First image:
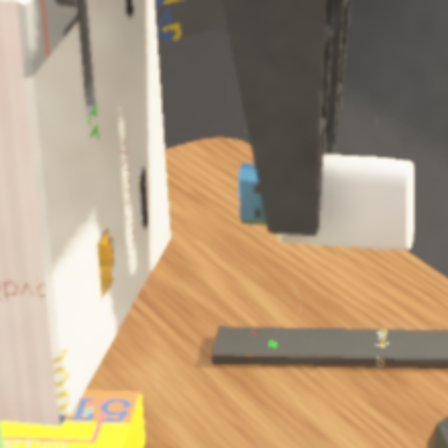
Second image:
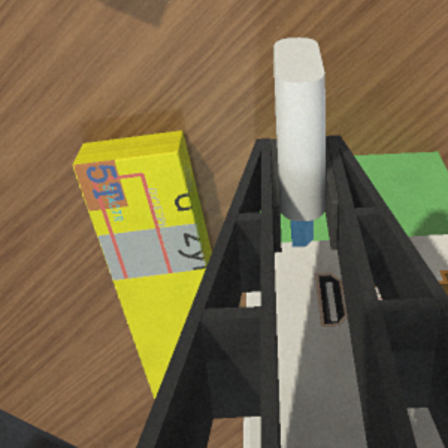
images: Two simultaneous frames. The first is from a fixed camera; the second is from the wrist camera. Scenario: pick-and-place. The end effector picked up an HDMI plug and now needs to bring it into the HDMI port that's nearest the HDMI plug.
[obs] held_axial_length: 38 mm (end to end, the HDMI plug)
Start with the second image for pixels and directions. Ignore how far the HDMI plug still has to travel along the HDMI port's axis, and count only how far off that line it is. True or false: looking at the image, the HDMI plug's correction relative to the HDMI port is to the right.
True
